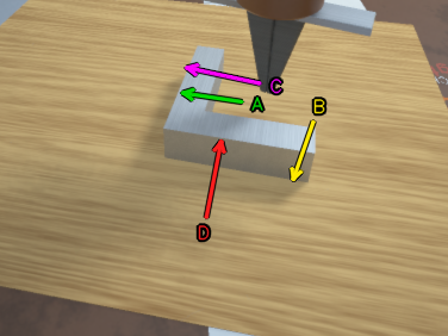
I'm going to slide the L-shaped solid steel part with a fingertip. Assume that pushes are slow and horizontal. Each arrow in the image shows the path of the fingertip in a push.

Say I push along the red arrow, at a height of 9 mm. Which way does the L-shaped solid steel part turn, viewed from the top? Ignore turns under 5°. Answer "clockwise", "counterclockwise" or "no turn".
no turn
